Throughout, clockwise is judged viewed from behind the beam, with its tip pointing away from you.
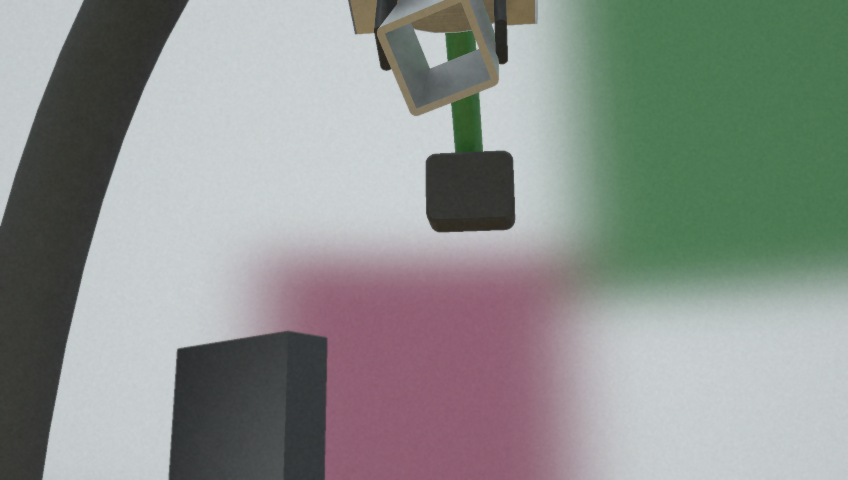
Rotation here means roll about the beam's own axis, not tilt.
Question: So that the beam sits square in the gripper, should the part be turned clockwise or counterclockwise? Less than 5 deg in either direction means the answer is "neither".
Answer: counterclockwise

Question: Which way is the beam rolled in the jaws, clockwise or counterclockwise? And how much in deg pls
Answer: clockwise, 19 deg
